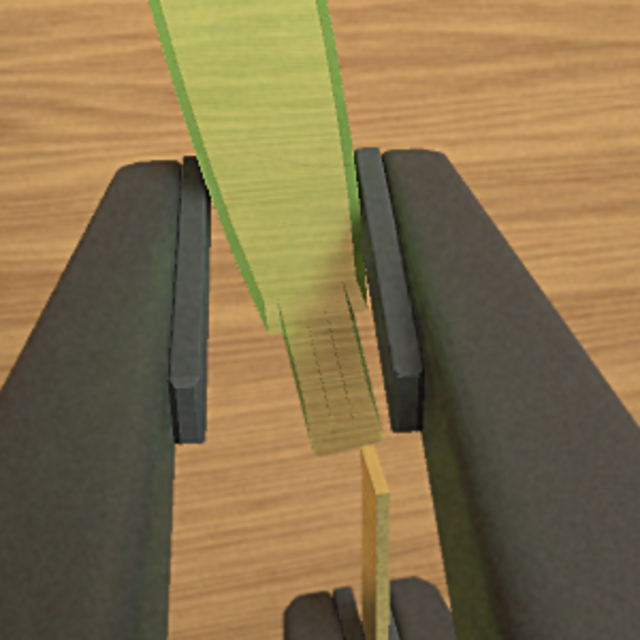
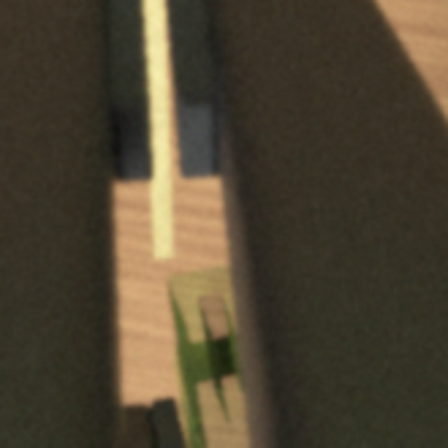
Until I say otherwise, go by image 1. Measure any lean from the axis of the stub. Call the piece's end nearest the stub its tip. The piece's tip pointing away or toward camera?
toward
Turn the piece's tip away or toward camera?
away
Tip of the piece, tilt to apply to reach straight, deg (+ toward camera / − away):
-16°
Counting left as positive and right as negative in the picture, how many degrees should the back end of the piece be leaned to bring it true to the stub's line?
-12°
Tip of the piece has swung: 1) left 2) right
2
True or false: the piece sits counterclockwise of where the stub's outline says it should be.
False.
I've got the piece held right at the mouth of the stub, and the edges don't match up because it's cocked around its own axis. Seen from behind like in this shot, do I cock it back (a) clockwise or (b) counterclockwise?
b
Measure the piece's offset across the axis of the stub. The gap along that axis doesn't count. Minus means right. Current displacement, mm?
2.9 mm
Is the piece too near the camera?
Yes
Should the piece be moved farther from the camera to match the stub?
Yes
